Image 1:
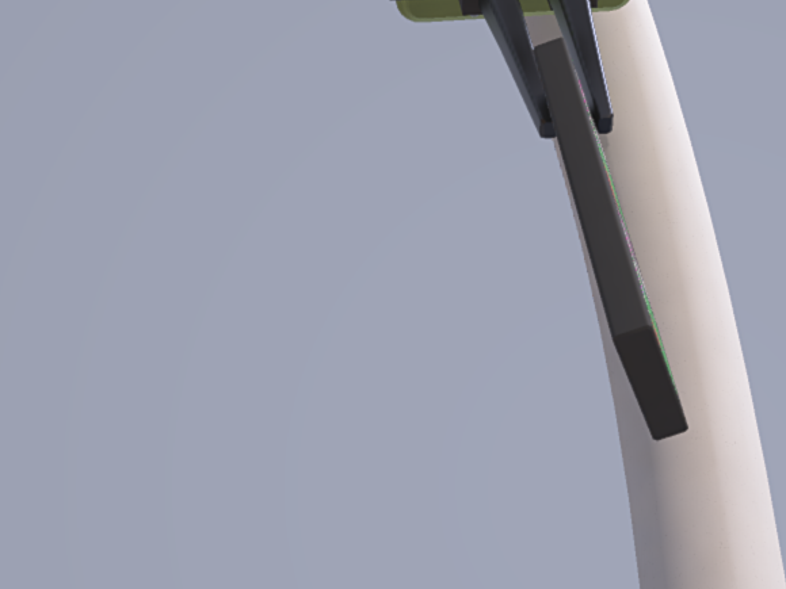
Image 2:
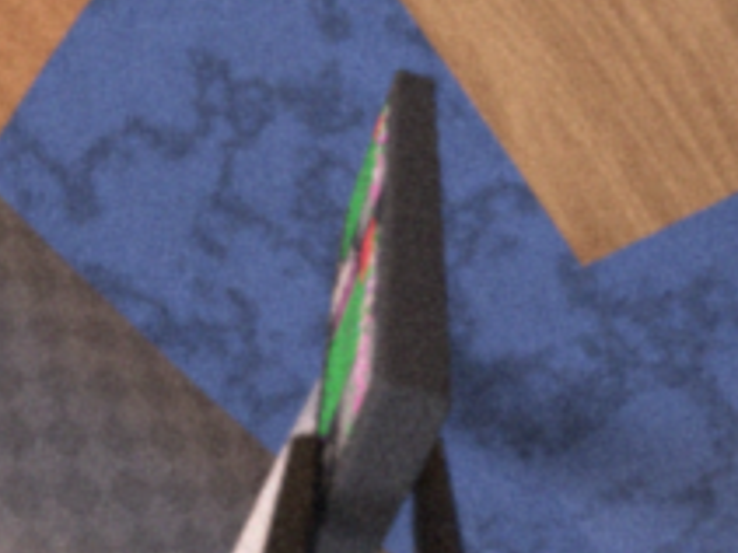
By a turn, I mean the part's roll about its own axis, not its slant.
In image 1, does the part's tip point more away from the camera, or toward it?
Toward

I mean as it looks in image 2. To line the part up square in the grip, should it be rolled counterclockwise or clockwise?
Counterclockwise

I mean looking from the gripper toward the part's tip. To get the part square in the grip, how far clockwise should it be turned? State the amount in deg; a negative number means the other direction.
-19

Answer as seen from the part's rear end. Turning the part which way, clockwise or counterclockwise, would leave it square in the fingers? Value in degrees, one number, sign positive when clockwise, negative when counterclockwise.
-19
